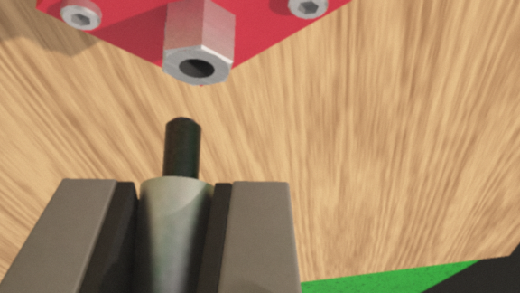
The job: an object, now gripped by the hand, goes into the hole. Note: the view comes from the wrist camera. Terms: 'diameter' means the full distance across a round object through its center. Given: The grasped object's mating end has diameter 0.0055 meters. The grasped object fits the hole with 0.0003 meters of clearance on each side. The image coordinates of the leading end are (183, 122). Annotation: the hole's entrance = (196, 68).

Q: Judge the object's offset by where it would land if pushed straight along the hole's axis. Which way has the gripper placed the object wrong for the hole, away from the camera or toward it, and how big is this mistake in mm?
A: Toward the camera, 6.5 mm.

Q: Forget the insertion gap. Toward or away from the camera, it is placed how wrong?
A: Too much toward the camera
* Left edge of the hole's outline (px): (178, 66)
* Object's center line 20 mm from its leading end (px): (175, 248)
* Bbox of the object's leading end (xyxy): [171, 116, 196, 128]
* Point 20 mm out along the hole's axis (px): (190, 179)
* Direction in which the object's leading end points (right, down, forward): [0.02, -0.97, 0.22]
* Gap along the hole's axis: 13.2 mm
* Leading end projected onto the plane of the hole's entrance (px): (188, 45)
